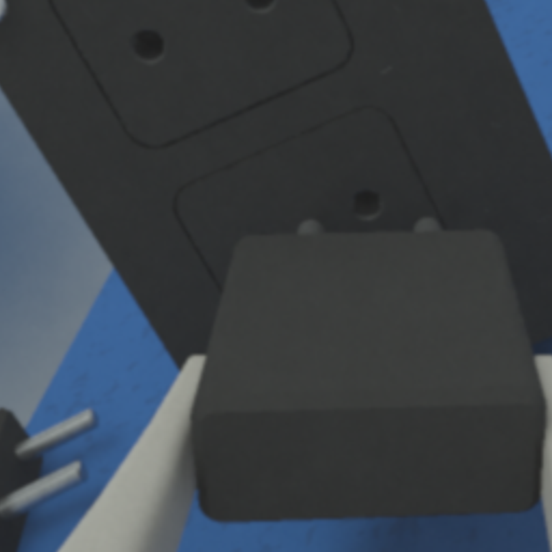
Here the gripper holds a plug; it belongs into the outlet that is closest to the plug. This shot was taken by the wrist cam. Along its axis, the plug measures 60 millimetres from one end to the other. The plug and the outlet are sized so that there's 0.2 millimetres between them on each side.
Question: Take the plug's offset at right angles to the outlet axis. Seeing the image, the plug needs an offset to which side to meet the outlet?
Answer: The left

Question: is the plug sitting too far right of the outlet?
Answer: yes

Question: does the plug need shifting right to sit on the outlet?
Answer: no

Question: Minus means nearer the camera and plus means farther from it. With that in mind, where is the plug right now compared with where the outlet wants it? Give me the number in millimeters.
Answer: -0.8 mm

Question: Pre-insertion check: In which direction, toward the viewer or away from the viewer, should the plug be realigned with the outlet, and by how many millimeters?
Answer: Away from the viewer, 0.8 mm

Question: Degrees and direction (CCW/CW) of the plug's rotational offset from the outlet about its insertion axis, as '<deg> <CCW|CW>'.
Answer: 24 CW

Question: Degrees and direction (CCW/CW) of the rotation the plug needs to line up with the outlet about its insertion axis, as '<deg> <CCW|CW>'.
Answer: 24 CCW

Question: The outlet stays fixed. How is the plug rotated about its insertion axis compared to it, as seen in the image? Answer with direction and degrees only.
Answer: clockwise 24 degrees
